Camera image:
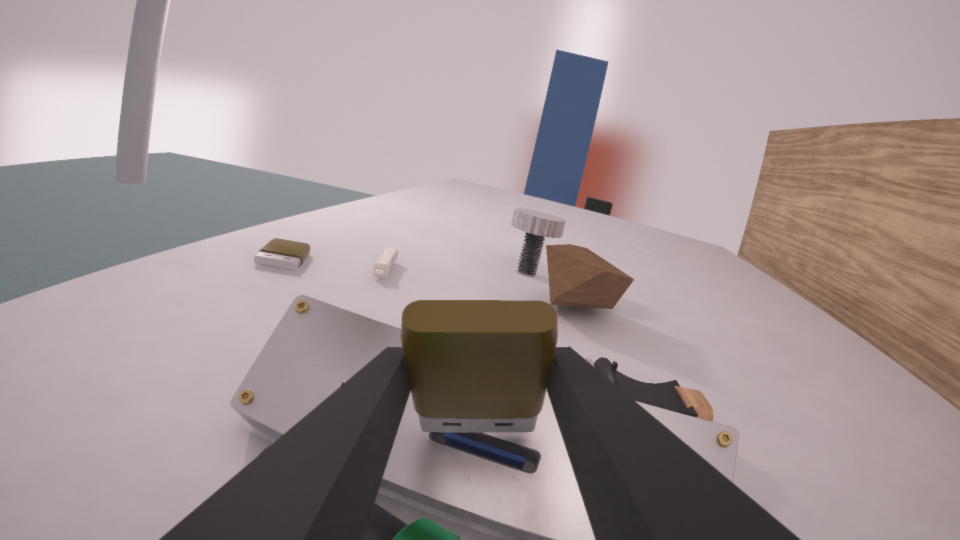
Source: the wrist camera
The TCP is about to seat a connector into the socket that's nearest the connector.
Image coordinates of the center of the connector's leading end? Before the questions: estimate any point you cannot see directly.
(477, 424)
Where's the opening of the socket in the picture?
(484, 446)
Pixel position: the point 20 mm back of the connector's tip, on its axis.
(478, 388)
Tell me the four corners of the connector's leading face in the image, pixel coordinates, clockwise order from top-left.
(422, 414), (533, 415), (534, 432), (420, 432)
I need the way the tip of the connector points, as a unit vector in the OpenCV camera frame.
[-0.01, 0.70, 0.71]
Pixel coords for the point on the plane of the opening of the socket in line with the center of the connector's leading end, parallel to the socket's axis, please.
(478, 434)
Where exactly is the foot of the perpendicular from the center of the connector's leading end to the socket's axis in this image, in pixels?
(484, 436)
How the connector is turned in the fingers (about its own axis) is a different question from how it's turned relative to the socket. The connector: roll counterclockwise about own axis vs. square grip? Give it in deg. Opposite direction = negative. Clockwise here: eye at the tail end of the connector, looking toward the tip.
0
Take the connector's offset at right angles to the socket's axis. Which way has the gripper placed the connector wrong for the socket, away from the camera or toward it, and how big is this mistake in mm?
Away from the camera, 4 mm.
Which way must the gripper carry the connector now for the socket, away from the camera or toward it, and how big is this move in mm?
Toward the camera, 4 mm.
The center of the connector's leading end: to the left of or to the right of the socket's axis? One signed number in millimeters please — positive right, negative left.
-2
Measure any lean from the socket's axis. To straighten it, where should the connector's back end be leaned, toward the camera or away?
It should be leaned toward the camera.
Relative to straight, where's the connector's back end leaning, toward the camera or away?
It's leaning away from the camera.
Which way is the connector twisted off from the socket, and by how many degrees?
Counterclockwise, 20°
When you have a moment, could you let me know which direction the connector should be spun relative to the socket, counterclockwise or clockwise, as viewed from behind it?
Clockwise
